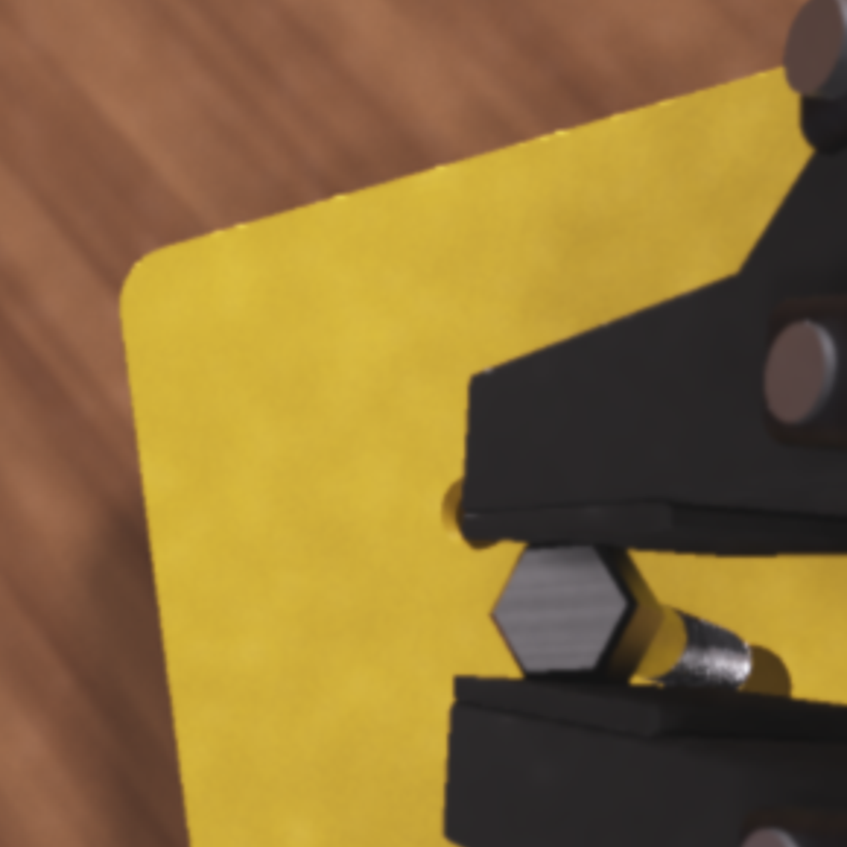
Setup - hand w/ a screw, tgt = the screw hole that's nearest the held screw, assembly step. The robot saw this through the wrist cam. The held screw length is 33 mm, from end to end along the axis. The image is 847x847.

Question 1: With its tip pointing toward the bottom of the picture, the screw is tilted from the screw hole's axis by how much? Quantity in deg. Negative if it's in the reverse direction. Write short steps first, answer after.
Tip at (717, 663)
30 mm back along its center line: (573, 613)
If it were straight, that would be at (643, 654)
The difference has a component of 42.7 px toward the top of the picture
At about 14.9 px/mm, that's 42.7 / 14.9 = 2.9 mm
Its back end leans asin(2.9 / 30) = 6° that way, so its tip points toward the bottom of the picture
=> 6

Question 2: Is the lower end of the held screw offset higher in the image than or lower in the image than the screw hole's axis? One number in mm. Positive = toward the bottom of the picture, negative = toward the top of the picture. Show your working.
Tip at (717, 663), screw hole at (747, 686)
Gap along the axis ≈ 7.7 mm
Pushed straight in, it lands at (731, 664)
Its miss has a component of 21.5 px toward the top of the picture
Scale that way ≈ 11.67 px/mm
Offset = 21.5 / 11.67 = 1.8 mm
=> -1.8

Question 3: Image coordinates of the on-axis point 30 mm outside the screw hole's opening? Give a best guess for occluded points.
(684, 683)

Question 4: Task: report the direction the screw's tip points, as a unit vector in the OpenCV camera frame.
[0.57, 0.15, 0.81]

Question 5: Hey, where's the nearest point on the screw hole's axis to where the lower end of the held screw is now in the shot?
(734, 685)

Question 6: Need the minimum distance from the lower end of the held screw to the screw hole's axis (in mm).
2.3 mm
